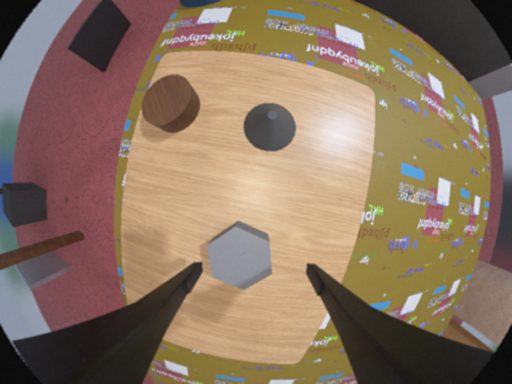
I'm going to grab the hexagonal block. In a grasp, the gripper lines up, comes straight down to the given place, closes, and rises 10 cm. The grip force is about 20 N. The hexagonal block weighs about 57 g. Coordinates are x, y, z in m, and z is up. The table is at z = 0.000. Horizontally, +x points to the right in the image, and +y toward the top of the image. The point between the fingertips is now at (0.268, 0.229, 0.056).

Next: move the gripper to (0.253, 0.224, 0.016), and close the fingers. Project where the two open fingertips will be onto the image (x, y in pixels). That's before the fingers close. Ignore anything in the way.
(200, 251) and (278, 253)

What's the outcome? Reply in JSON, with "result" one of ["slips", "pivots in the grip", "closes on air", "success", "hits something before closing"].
{"result": "success"}
